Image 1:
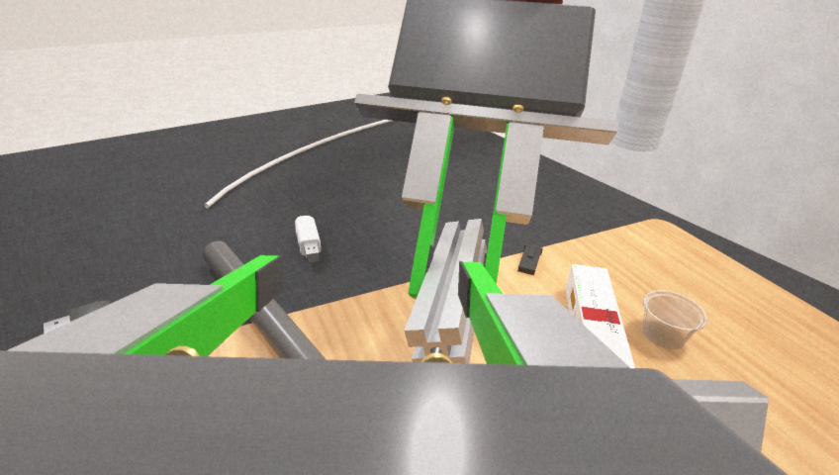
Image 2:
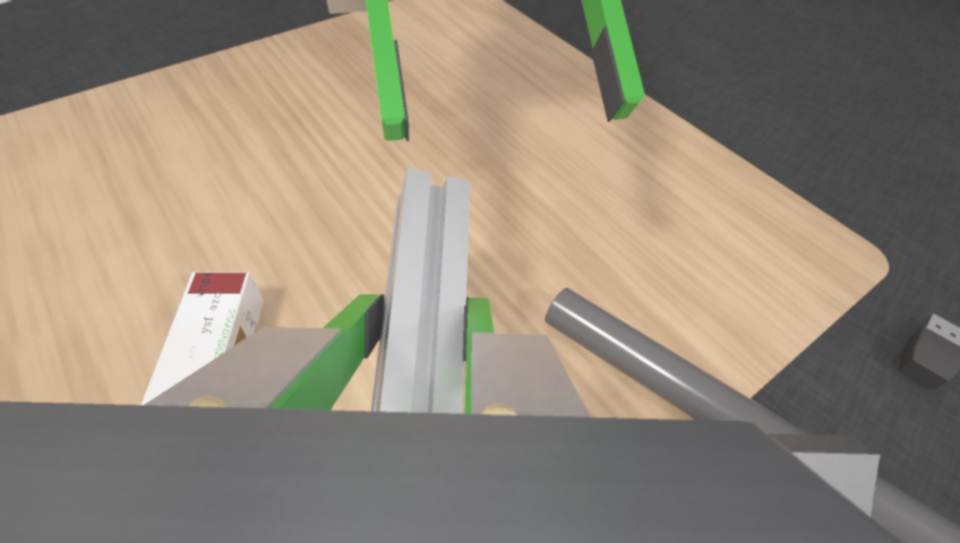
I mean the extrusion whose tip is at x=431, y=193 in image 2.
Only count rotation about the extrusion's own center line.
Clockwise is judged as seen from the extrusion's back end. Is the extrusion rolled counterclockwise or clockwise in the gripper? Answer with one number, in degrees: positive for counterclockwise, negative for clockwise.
-16
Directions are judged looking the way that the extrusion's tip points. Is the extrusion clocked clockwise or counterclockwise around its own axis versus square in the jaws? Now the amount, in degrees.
Clockwise, 16 degrees
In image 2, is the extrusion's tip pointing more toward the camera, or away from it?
Away
